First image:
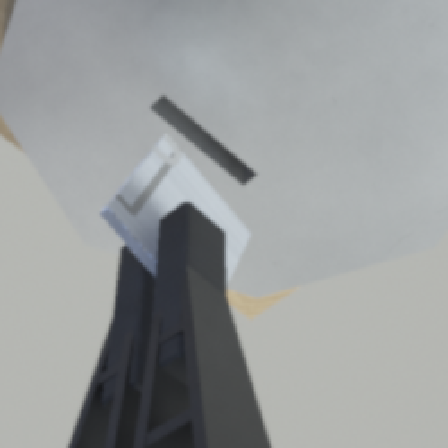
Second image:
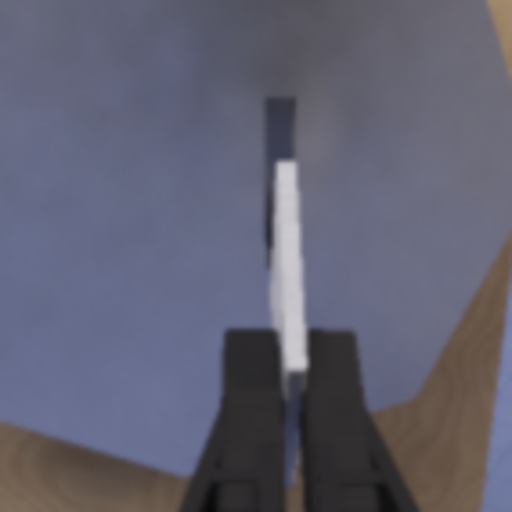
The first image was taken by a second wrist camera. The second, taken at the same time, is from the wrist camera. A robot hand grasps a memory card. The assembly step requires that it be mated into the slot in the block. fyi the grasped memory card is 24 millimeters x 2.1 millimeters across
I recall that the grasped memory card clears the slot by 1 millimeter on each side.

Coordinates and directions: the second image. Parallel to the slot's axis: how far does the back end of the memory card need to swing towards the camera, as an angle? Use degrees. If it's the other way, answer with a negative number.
19
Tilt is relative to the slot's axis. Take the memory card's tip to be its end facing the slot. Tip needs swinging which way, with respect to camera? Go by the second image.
Away from the camera.
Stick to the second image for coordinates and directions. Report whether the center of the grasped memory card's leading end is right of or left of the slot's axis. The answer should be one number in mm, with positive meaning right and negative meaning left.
0
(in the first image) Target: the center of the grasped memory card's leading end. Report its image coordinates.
[205, 187]
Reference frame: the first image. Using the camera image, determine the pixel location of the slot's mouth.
[204, 141]
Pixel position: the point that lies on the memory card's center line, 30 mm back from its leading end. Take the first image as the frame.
[158, 263]
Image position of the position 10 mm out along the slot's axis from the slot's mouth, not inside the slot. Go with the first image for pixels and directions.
[204, 172]
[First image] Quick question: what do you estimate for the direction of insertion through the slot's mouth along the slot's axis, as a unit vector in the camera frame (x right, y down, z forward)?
[0.00, -0.65, 0.76]
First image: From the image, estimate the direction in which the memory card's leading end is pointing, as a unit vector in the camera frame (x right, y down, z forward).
[0.24, -0.43, 0.87]
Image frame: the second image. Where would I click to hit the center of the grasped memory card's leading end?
[282, 230]
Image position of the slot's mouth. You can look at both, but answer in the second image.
[280, 187]
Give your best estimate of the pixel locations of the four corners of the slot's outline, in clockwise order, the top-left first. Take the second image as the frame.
[264, 97], [295, 97], [293, 269], [266, 269]
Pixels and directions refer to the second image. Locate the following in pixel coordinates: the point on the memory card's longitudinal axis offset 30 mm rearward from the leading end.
[290, 418]
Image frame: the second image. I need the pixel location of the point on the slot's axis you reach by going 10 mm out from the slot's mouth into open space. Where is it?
[281, 218]
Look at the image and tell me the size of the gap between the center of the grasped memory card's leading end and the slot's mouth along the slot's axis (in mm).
14 mm
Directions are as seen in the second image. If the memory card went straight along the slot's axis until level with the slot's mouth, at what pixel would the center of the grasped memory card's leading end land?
[279, 185]
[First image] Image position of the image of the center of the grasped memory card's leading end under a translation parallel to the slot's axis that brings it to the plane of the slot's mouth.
[206, 142]
